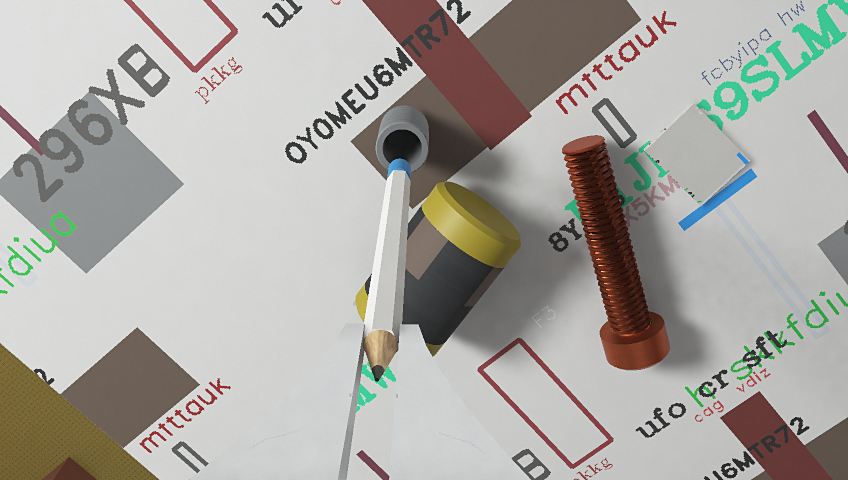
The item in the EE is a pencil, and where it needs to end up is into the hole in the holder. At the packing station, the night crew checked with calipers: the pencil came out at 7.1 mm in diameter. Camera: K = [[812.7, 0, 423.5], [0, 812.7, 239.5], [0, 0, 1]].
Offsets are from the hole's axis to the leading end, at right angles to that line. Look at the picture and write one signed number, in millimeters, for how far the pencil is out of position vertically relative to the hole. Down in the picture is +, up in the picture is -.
+2.0 mm
